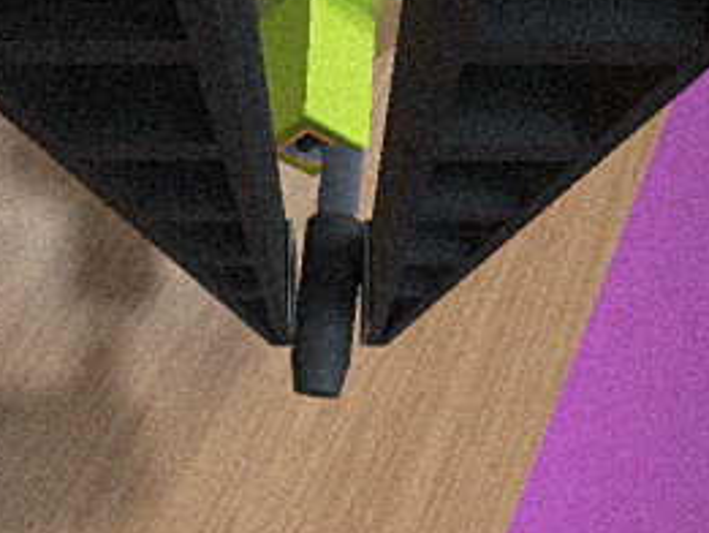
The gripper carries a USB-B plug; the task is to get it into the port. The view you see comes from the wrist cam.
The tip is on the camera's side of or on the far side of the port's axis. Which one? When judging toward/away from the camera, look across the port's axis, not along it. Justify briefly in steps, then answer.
Tip at [343, 157], port at [310, 149]
Gap along the axis ≈ 4.1 mm
Pushed straight in, it lands at [345, 134]
Its miss has a component of 17.1 px towards the camera
Scale that way ≈ 3.02 px/mm
Offset = 17.1 / 3.02 = 5.7 mm
=> Camera's side

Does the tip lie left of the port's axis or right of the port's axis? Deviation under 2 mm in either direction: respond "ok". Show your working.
Tip at [343, 157], port at [310, 149]
Gap along the axis ≈ 4.1 mm
Pushed straight in, it lands at [345, 134]
Its miss has a component of 34.0 px right
Scale that way ≈ 5.39 px/mm
Offset = 34.0 / 5.39 = 6.3 mm
=> Right

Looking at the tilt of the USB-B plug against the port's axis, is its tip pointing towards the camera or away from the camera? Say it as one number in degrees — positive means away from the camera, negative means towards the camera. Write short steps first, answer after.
Tip at [343, 157]
30 mm back along its center line: [324, 323]
If it were straight, that would be at [335, 323]
The difference has a component of 0.9 px away from the camera
At about 1.57 px/mm, that's 0.9 / 1.57 = 0.6 mm
Its rear end leans asin(0.6 / 30) = 1° that way, so its tip points towards the camera
=> -1

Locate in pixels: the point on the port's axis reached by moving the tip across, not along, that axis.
[309, 171]
